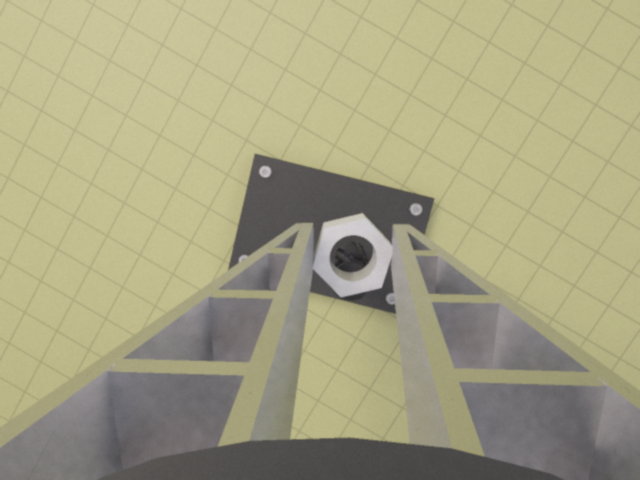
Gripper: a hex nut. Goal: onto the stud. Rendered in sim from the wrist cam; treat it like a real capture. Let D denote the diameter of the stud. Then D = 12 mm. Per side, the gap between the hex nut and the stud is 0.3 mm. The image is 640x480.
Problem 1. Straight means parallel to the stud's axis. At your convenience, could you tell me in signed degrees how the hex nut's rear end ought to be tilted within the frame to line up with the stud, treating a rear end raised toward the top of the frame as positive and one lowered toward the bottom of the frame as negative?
+4°

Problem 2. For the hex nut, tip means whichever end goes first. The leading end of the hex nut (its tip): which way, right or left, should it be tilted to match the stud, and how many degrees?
Right, 4°

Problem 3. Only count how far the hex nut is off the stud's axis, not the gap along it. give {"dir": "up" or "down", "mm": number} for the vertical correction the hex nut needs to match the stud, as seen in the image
{"dir": "down", "mm": 9.0}

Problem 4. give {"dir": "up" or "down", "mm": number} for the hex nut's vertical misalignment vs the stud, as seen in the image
{"dir": "up", "mm": 9.0}
